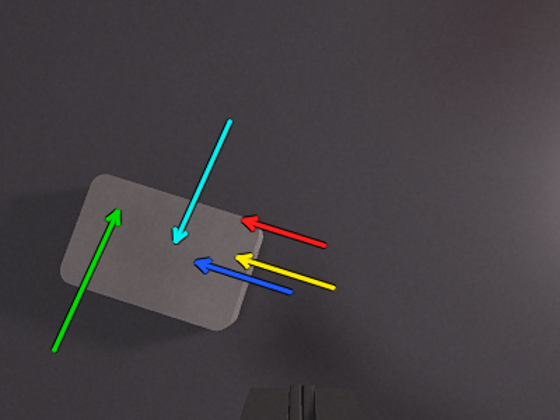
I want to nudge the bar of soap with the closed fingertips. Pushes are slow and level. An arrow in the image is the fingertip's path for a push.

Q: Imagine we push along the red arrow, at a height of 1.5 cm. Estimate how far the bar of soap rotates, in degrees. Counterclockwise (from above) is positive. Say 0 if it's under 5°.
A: 10

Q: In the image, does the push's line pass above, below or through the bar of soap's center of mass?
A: Above it

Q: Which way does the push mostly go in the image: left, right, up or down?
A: left

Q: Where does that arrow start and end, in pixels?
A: From (324, 245) to (244, 220)
